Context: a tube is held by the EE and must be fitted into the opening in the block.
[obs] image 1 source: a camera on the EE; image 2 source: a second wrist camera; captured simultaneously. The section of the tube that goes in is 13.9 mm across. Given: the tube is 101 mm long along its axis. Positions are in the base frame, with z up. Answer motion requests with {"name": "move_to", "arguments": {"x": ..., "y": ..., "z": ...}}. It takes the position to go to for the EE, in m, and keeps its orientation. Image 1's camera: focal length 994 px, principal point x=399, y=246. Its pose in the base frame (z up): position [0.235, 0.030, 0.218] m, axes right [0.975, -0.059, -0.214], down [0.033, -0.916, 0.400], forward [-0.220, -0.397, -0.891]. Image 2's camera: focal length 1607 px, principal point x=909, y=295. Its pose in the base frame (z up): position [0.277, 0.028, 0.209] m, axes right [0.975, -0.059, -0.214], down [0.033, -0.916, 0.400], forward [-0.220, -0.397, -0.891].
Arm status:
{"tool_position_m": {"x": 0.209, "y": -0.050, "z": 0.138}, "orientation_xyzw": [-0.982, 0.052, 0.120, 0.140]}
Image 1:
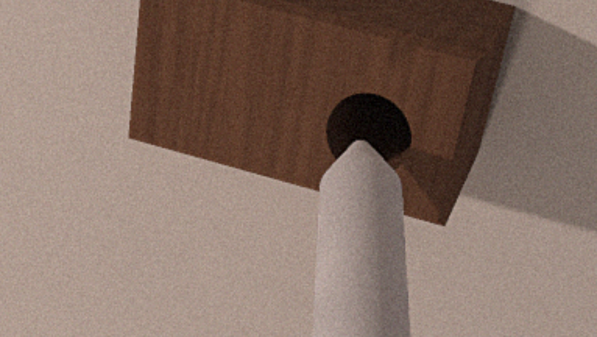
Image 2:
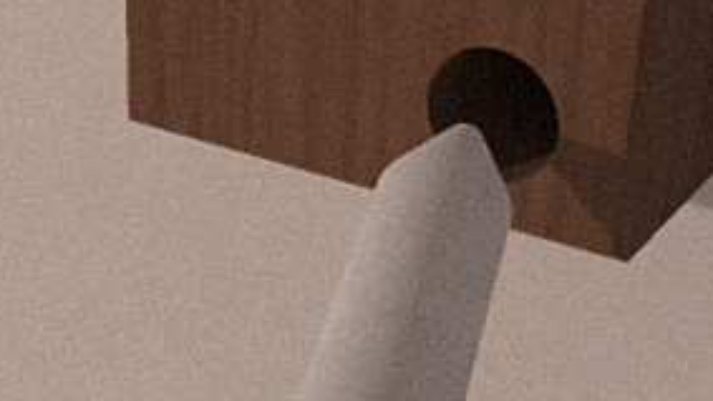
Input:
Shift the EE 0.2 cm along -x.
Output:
{"name": "move_to", "arguments": {"x": 0.207, "y": -0.050, "z": 0.138}}
